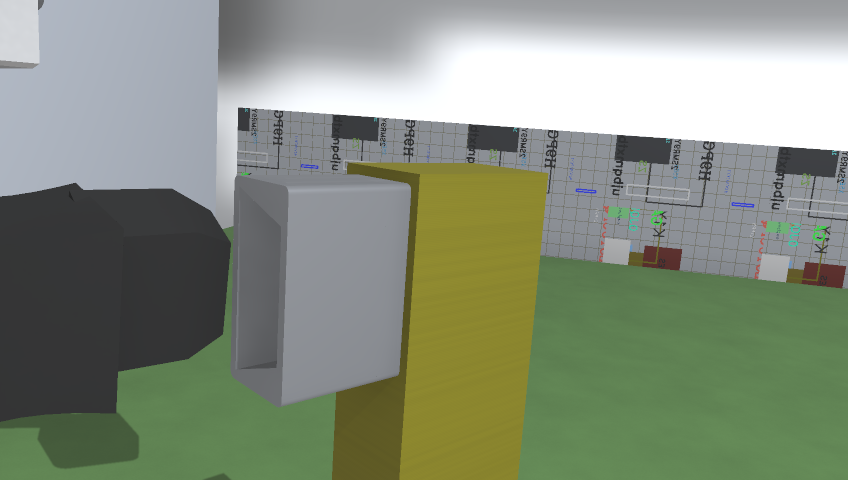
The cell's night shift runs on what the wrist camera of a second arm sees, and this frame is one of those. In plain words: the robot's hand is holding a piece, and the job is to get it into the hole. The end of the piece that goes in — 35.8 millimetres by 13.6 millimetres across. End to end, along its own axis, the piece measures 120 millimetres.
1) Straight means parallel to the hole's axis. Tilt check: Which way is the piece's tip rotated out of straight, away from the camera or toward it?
The tip is rotated 2° toward the camera.
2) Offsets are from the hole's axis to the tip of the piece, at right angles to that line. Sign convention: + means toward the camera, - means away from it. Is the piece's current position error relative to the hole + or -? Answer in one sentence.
The error is -.
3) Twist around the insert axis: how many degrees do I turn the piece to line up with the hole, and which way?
9°, counterclockwise
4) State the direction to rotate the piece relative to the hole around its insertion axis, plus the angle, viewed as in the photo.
counterclockwise, 9°
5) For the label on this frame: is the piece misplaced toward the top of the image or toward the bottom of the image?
Top
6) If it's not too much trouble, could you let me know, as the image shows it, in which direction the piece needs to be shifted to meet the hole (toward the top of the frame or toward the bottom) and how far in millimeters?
Toward the bottom of the frame, 2.8 mm
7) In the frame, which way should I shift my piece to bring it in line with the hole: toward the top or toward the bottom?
bottom
